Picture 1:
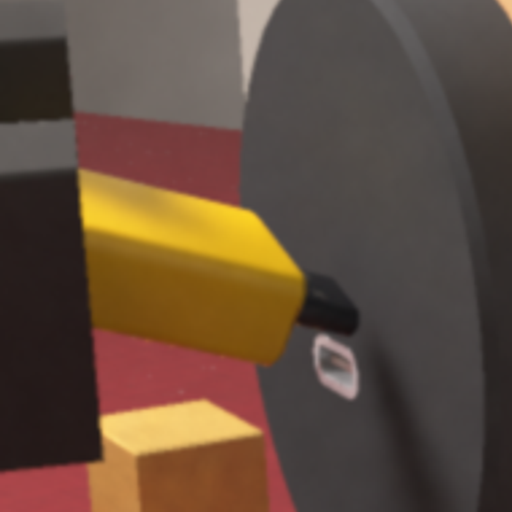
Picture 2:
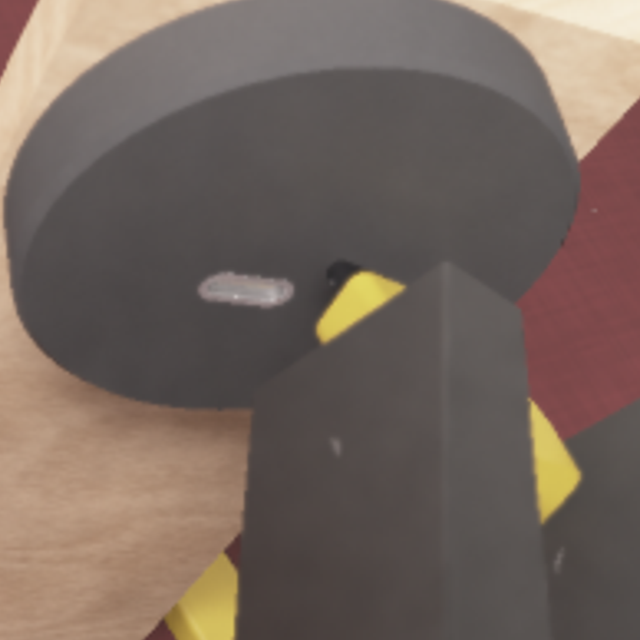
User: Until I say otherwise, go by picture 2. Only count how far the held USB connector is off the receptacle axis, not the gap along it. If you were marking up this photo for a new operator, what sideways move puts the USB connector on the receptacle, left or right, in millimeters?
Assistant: Left, 11 mm

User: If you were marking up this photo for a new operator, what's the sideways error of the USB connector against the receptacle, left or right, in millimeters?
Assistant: Right, 11 mm

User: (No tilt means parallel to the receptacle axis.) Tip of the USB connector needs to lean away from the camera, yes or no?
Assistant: No

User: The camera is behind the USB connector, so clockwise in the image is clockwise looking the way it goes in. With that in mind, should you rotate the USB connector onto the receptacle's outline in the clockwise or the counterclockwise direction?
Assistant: Rotate it in the counterclockwise direction.

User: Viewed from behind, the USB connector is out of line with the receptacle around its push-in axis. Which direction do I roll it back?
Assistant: Counterclockwise

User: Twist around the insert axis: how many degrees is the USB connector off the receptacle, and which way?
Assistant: 15°, clockwise

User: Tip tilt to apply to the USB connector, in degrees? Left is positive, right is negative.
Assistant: -14°

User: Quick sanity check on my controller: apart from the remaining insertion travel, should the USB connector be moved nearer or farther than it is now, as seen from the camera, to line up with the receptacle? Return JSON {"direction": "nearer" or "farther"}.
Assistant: {"direction": "farther"}

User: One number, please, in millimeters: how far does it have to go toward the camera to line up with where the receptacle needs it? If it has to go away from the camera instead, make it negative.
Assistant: -1 mm
